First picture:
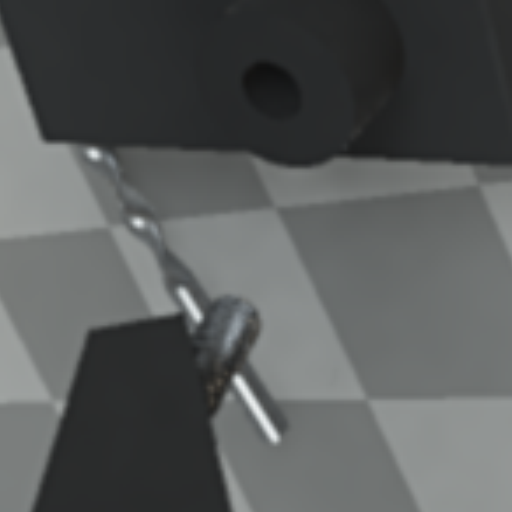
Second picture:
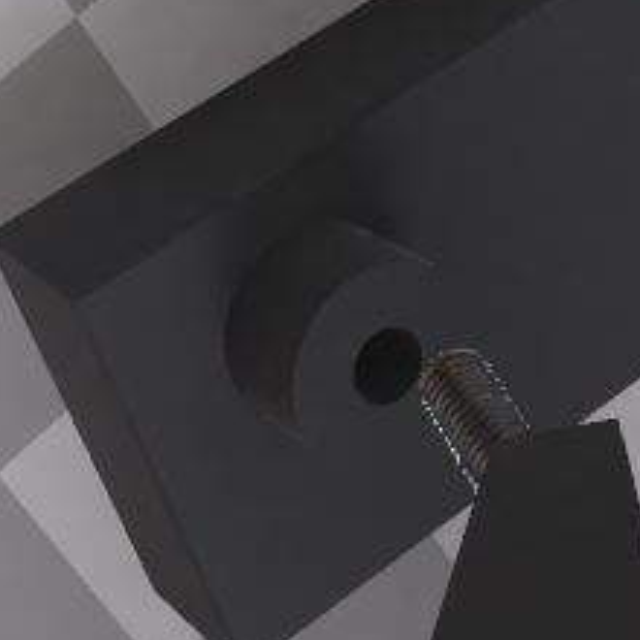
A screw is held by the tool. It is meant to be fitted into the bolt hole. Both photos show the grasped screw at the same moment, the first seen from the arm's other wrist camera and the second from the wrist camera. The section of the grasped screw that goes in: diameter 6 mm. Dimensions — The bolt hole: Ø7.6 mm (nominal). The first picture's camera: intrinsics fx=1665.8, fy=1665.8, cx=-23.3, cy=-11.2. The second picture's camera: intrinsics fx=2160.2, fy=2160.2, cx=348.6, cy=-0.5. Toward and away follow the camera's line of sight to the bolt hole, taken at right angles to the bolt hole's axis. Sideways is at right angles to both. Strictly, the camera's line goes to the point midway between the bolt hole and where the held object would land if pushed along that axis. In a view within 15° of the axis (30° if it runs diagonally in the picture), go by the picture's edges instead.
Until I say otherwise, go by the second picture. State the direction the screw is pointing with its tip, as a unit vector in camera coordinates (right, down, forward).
[-0.32, -0.44, 0.84]
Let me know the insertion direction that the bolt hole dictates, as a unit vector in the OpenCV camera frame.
[-0.53, -0.20, 0.83]
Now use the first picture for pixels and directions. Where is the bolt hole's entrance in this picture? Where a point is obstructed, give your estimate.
(271, 90)
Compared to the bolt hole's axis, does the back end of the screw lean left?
no
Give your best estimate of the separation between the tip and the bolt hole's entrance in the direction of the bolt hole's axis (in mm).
25
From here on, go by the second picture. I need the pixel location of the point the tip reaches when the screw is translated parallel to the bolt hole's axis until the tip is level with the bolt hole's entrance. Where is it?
(294, 281)
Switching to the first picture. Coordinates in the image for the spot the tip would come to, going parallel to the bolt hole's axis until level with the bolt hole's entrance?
(342, 194)
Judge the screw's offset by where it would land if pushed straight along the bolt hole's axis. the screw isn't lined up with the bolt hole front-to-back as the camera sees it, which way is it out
back, away from the camera
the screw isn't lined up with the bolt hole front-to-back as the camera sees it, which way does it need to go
forward, toward the camera
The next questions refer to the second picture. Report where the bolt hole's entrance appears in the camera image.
(387, 366)
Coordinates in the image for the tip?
(452, 377)
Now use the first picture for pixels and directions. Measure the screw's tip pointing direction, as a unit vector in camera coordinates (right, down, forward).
[0.40, -0.29, 0.87]
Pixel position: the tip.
(234, 319)
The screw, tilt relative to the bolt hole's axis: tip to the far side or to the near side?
far side
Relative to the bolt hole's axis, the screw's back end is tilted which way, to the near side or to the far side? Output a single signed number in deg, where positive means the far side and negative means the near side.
-18
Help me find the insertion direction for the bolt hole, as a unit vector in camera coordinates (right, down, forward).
[0.60, -0.44, 0.67]
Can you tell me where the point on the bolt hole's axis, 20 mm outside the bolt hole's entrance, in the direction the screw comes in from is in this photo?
(179, 183)
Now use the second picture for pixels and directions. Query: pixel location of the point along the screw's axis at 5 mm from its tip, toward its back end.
(475, 415)
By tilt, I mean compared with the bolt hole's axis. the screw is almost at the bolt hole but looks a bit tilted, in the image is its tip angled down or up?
its tip is angled up.
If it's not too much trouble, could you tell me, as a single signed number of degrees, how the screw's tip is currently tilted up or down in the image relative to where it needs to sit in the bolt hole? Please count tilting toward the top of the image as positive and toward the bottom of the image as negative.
+18°
